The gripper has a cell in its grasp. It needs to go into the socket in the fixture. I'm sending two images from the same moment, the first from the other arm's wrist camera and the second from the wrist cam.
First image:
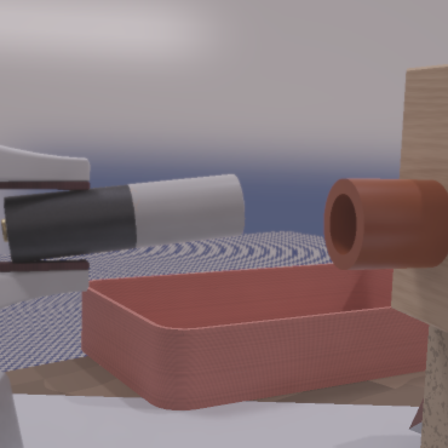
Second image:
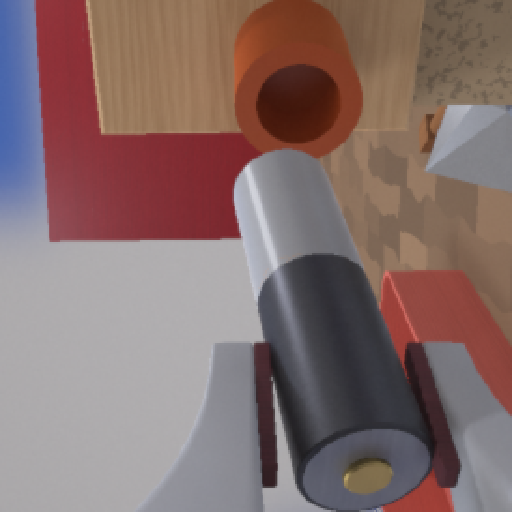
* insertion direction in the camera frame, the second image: [0.00, -0.58, 0.81]
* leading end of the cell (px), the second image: (280, 190)
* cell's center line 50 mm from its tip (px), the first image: (63, 224)
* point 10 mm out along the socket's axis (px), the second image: (302, 124)
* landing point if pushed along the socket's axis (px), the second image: (272, 114)
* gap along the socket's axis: 33.8 mm
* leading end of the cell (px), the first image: (237, 204)
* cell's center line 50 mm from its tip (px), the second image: (340, 385)
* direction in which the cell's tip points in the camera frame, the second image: [-0.12, -0.63, 0.77]

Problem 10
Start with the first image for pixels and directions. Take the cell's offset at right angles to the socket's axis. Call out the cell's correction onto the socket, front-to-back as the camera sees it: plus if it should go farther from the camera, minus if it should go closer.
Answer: -1.4 mm

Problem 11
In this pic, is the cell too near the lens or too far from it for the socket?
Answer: Too far
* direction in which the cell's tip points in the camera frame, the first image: [0.95, -0.12, 0.28]
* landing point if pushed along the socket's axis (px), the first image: (340, 205)

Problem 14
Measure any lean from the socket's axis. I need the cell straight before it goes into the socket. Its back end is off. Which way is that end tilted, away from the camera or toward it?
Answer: Away from the camera.

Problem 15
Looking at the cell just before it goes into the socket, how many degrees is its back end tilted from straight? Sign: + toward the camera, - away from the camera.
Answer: -4.3°
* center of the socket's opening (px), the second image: (298, 104)

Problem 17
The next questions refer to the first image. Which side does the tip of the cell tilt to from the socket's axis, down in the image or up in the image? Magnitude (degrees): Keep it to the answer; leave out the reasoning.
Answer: up, 6.2 deg

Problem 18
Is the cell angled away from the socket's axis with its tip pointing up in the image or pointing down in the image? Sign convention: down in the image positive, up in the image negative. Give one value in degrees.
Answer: -6.2
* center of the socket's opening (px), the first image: (342, 224)
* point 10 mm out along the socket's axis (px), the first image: (313, 224)

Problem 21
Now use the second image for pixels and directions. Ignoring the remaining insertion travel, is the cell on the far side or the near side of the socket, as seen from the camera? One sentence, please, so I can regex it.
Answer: It is on the far side.
